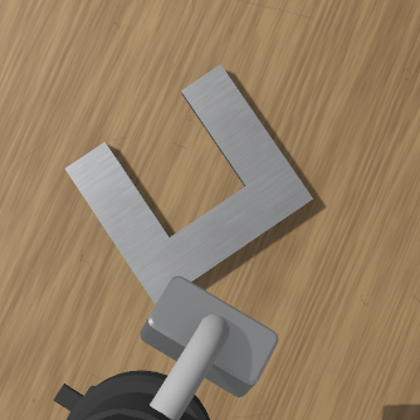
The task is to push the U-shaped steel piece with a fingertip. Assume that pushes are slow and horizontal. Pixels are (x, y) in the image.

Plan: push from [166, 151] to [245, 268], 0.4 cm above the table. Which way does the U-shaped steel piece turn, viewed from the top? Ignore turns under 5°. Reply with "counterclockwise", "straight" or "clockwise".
straight
